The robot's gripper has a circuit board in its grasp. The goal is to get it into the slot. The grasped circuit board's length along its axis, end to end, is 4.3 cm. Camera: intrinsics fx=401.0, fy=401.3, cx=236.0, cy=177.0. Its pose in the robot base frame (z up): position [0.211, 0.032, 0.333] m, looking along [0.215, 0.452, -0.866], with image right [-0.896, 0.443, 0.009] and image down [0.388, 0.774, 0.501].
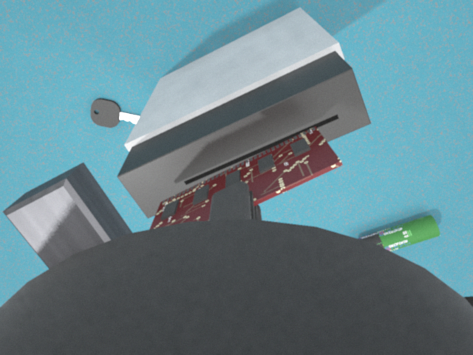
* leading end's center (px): [236, 166]
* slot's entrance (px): [258, 151]
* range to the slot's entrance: 17.7 cm
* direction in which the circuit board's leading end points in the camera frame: [0.00, -0.37, 0.93]
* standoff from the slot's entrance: 9.7 mm
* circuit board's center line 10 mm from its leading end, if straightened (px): [236, 178]
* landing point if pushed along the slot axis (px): [235, 156]

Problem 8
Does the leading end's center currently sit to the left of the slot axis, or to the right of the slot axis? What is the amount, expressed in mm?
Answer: 9.9 mm left

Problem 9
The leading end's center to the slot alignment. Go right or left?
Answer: right

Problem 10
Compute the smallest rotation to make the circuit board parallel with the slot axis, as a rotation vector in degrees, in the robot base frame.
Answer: [-8, 3, 0]

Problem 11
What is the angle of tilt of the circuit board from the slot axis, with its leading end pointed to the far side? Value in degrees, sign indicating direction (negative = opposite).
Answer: 8

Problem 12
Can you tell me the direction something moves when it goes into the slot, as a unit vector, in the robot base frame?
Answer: [0.00, 0.00, -1.00]

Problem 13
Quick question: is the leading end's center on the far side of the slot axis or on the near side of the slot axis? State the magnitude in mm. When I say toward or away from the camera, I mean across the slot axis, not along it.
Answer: 1.7 mm to the far side

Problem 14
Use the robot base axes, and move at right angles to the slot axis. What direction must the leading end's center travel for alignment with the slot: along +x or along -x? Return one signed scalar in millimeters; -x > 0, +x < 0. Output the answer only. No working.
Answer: 9.8
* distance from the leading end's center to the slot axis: 10.0 mm
